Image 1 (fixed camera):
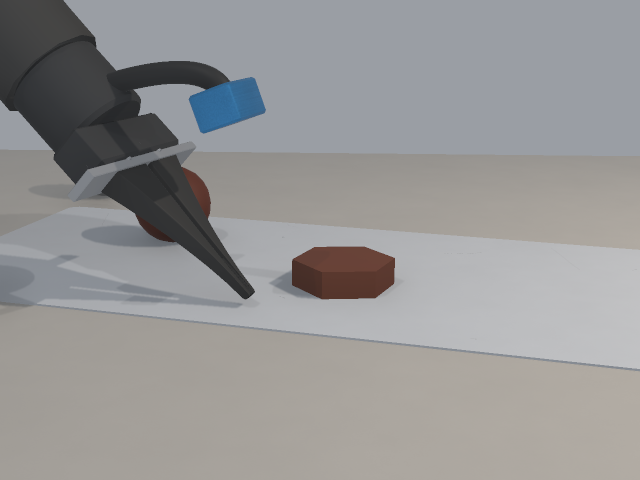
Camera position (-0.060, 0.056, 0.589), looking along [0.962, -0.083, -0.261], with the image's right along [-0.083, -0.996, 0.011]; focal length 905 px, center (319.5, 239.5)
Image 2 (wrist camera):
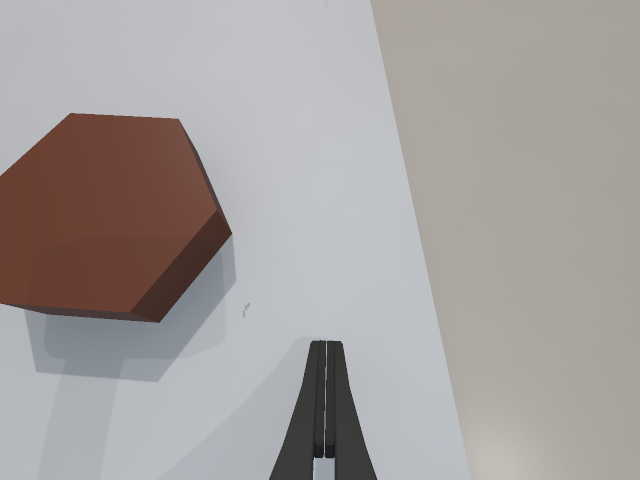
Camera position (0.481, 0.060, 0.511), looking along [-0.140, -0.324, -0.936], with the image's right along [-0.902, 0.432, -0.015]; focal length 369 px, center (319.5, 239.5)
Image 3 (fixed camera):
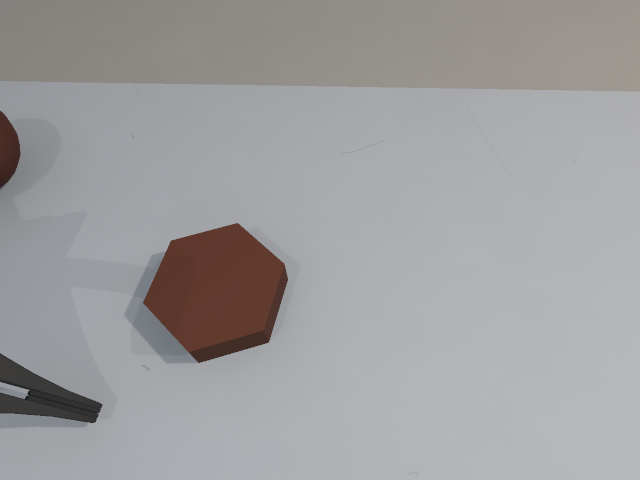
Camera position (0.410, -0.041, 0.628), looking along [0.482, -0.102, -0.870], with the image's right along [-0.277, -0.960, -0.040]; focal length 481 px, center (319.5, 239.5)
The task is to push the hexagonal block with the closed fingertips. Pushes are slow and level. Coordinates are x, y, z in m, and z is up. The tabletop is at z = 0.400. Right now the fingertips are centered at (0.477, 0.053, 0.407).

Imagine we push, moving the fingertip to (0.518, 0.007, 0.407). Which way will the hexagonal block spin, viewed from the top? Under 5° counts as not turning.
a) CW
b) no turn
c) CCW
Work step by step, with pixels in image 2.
The push goes from (326, 346) to (135, 264).
In image 2, it goes mostly left.
The center of mass is at (113, 215). Projected to the push's height, it's at (117, 218).
The push's line passes below the center of mass.
Pushing left, below the center of mass, turns it clockwise.
Answer: a

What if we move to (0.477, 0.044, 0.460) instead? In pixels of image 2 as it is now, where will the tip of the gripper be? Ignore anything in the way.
(301, 261)

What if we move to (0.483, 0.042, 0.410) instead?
(290, 319)
